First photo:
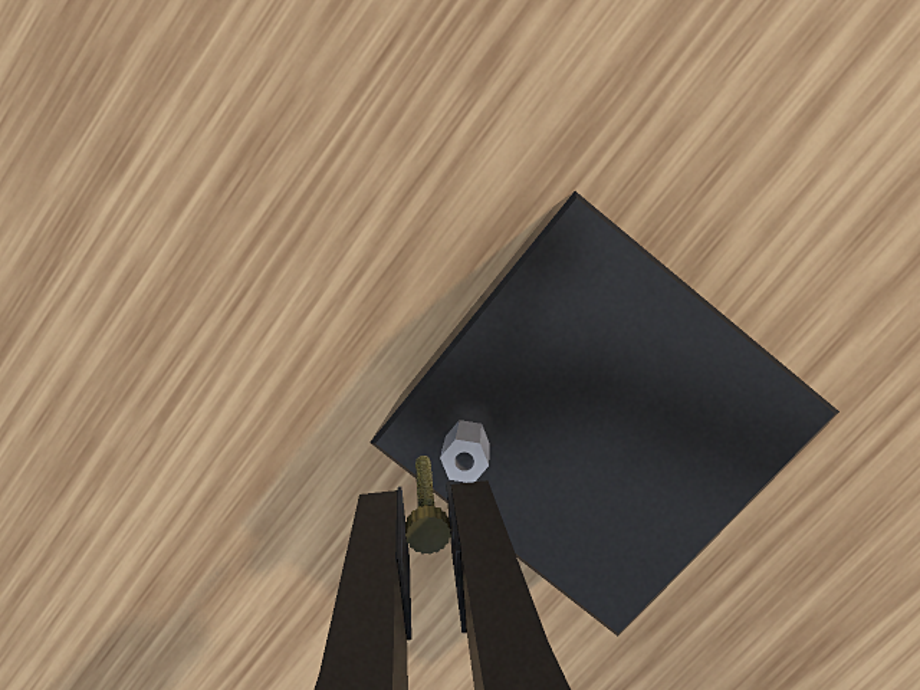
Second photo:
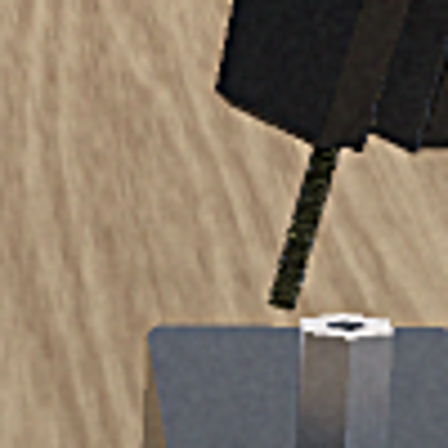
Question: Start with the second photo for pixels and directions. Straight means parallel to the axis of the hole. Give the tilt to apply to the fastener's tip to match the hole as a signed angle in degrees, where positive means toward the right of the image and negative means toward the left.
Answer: +13.3°
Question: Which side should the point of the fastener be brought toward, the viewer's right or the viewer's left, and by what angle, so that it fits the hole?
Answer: The viewer's right, 13.3°
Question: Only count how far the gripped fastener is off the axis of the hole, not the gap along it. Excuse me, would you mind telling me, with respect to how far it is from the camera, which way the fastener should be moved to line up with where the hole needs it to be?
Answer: Farther from the camera
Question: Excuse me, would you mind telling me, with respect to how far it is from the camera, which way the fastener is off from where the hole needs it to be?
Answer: Too near the camera
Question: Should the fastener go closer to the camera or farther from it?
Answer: Farther
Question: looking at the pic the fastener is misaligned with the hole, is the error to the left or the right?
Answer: to the left
